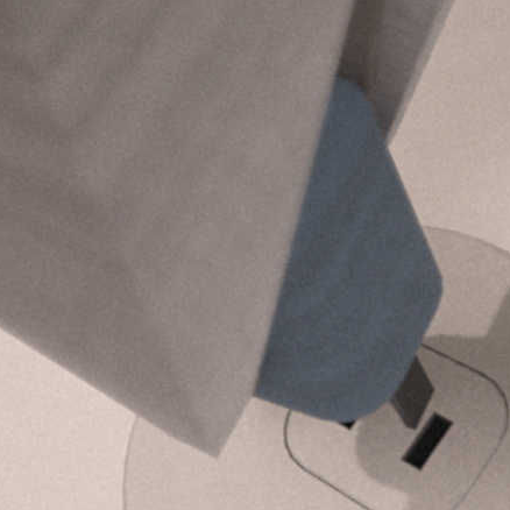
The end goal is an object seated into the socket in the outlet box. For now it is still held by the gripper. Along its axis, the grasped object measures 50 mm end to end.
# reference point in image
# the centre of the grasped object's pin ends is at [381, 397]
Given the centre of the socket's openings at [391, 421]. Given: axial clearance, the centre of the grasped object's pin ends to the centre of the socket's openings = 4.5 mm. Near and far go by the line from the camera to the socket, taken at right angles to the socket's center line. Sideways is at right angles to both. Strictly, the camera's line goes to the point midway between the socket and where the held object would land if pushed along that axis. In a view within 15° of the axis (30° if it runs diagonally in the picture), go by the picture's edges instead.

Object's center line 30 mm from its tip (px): [299, 273]
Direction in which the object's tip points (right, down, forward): [0.30, 0.44, 0.84]
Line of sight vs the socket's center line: 31°
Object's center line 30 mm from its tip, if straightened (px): [299, 273]
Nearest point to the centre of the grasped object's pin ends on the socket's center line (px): [382, 407]
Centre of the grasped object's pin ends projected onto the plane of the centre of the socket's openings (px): [390, 411]
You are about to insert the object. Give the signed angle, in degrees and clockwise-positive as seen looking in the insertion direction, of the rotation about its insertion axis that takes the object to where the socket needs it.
+10°
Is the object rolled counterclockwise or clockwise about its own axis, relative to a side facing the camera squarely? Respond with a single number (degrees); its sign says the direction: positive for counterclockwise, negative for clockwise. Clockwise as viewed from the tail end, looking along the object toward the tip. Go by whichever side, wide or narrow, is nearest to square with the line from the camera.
+34
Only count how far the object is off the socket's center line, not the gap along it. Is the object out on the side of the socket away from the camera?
Yes
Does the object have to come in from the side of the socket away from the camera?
Yes
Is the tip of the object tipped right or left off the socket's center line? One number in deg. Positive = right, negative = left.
0
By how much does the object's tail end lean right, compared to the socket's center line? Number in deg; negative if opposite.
0
